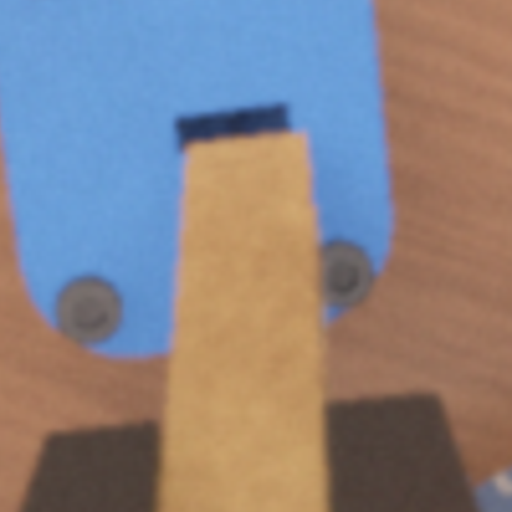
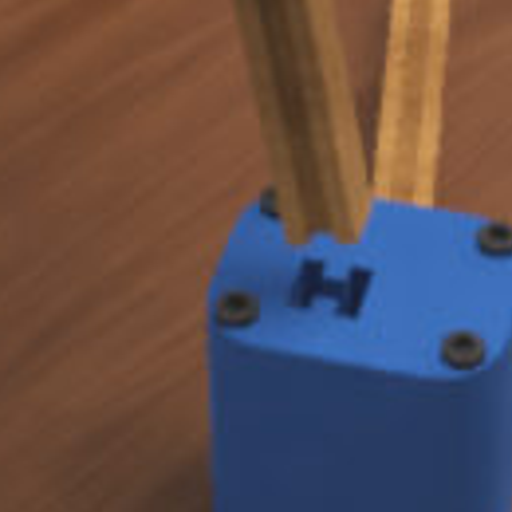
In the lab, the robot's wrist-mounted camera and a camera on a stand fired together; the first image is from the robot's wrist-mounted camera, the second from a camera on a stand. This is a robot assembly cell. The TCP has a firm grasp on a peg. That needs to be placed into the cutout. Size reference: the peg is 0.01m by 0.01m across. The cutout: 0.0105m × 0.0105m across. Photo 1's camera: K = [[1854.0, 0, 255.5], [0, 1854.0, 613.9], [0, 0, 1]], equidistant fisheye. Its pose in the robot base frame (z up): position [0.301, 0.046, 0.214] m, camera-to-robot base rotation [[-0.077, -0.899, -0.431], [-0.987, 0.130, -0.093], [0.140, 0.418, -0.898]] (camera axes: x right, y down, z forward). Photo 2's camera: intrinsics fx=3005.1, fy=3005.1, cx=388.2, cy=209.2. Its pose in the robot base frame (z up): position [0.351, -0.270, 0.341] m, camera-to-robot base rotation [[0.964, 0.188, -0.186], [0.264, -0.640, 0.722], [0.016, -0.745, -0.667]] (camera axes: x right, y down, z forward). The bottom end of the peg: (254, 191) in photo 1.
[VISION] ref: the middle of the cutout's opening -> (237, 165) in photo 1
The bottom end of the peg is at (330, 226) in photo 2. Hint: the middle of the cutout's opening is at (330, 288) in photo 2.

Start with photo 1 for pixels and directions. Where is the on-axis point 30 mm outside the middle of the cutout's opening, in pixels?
(289, 241)
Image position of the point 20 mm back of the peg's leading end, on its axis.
(254, 308)
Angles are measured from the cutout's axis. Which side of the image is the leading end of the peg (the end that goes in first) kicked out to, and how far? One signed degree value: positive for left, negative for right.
-7.8°
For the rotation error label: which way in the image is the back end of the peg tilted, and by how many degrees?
Left, 7.8°
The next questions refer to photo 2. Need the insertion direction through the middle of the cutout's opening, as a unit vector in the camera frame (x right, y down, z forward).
[-0.02, 0.75, 0.67]
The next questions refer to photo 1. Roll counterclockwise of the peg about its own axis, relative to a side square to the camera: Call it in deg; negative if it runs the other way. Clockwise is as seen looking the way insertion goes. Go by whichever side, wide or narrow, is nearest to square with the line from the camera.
7.4
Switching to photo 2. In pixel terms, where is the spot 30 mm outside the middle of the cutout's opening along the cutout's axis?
(330, 125)
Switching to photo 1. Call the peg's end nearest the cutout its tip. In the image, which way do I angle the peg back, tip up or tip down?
Tip down
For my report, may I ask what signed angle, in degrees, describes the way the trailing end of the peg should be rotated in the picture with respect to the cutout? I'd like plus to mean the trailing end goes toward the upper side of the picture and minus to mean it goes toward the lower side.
+14.2°
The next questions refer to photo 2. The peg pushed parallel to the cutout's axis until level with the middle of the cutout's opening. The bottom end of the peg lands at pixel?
(330, 287)
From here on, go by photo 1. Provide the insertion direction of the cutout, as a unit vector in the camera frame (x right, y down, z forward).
[-0.14, -0.42, 0.90]
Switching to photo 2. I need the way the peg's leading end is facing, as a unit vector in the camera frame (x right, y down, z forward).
[0.17, 0.86, 0.48]
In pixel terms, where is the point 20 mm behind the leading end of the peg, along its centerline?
(304, 100)
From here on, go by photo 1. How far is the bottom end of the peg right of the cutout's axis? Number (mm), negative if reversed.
-0.1
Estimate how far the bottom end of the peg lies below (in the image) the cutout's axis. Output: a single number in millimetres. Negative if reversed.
0.0
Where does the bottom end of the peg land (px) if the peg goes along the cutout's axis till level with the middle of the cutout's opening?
(236, 165)
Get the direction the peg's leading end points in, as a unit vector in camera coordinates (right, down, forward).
[0.00, -0.63, 0.77]
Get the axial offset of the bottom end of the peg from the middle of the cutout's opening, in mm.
11.7
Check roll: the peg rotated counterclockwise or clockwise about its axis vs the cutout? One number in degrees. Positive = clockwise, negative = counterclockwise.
-2.1
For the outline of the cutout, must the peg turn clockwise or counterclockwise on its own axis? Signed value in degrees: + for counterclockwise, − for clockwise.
-2.1
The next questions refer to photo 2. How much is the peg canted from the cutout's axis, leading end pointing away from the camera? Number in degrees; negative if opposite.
-12.5
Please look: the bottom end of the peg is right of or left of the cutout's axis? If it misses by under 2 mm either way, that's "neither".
neither
